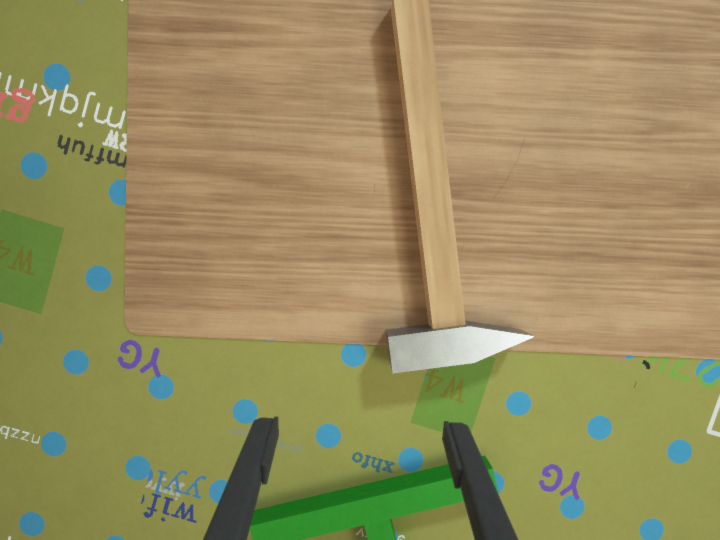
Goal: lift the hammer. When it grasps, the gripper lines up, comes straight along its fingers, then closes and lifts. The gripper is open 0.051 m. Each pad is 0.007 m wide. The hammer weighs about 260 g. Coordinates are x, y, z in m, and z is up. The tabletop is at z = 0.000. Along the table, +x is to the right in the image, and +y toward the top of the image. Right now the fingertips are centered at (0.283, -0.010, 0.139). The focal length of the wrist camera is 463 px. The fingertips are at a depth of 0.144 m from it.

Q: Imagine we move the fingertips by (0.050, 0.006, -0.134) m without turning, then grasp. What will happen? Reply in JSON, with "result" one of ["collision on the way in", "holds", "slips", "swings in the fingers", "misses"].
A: {"result": "collision on the way in"}

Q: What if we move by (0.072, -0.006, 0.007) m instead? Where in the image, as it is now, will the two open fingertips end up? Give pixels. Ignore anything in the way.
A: (515, 452) and (684, 456)

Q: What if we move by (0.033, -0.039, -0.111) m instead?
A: (371, 414) and (462, 416)
